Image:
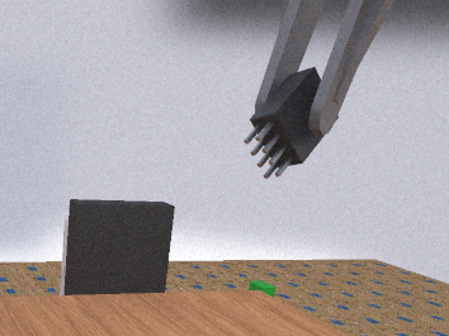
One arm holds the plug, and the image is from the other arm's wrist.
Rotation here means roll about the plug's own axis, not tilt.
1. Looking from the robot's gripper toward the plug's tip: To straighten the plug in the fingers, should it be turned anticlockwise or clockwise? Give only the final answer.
Anticlockwise
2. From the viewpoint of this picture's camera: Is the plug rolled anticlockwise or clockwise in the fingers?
Anticlockwise
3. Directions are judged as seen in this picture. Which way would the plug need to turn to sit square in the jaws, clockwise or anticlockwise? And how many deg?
Clockwise, 24°
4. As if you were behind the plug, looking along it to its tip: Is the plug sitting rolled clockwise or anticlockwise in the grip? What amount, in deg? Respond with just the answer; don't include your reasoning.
Clockwise, 24°
